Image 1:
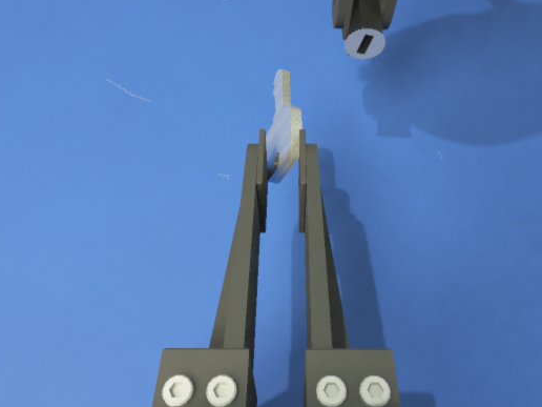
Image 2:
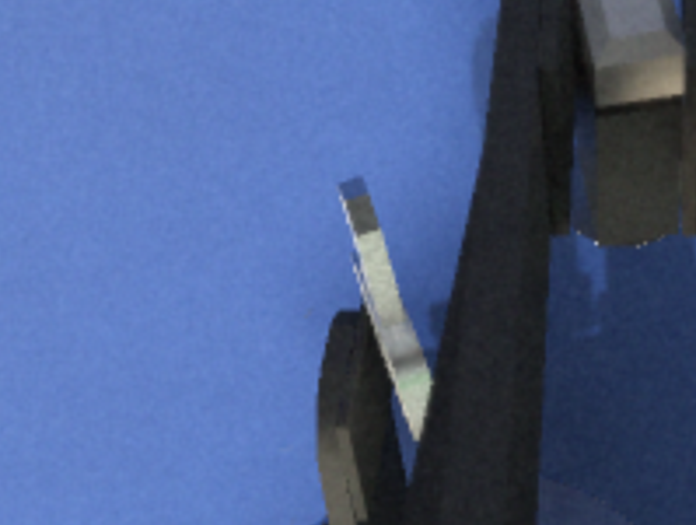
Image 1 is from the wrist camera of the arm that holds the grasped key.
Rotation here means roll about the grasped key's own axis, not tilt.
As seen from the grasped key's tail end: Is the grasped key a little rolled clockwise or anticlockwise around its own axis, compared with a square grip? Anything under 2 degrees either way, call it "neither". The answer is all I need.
clockwise

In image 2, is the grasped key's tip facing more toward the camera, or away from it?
toward

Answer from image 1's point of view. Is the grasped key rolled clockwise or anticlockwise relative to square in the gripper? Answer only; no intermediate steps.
clockwise
